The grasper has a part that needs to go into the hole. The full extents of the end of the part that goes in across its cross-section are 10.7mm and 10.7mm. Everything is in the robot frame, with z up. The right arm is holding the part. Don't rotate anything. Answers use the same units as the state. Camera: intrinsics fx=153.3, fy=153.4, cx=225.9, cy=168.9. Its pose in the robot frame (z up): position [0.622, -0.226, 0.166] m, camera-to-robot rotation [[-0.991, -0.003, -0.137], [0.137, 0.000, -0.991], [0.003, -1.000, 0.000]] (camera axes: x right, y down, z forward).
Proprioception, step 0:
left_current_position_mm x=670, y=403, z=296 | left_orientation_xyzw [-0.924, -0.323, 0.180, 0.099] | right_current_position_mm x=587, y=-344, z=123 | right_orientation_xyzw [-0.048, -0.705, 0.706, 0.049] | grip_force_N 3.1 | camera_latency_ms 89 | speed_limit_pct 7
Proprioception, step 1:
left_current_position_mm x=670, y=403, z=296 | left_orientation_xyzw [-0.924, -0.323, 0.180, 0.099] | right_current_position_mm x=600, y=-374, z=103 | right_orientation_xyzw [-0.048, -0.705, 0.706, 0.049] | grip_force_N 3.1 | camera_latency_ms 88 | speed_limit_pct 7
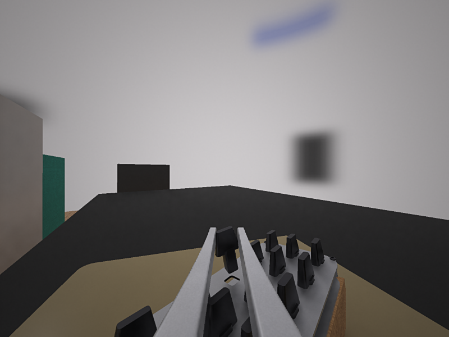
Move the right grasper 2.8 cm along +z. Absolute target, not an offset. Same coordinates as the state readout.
x=600, y=-374, z=131
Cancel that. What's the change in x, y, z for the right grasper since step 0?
x=13, y=-30, z=-20
